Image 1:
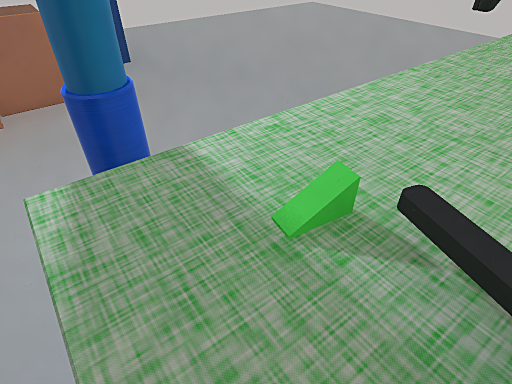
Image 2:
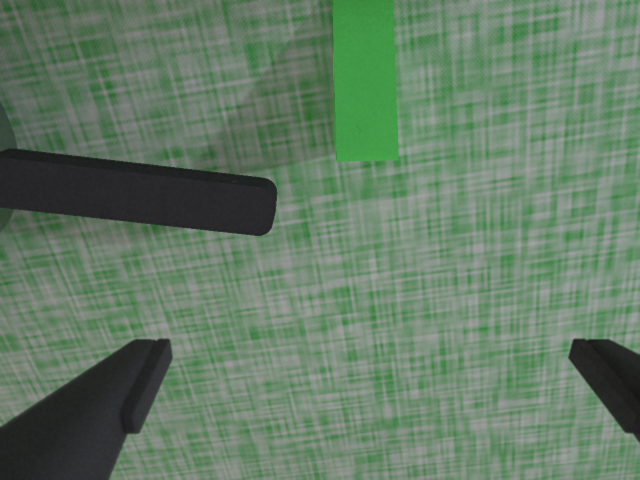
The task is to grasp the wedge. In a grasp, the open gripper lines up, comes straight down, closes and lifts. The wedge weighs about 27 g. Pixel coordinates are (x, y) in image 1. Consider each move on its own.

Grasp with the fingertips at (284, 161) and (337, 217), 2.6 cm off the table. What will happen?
The fingers miss it, and close on air.

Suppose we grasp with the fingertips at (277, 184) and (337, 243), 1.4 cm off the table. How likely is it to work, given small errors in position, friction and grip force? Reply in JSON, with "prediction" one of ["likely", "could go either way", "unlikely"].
{"prediction": "could go either way"}

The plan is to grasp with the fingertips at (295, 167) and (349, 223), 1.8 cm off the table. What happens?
It's held firmly, and lifts cleanly.

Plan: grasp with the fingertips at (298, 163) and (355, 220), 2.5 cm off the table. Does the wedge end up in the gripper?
No.

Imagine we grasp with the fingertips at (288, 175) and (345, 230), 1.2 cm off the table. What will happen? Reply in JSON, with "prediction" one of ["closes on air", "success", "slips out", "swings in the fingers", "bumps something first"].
{"prediction": "success"}

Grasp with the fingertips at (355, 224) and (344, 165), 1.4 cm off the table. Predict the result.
A finger catches its edge, and pushes it aside.

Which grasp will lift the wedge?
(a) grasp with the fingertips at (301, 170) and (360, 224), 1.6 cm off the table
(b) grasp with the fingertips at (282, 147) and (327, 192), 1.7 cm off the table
(a)

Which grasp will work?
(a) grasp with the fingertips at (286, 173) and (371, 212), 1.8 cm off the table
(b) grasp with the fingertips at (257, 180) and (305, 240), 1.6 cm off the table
(a)
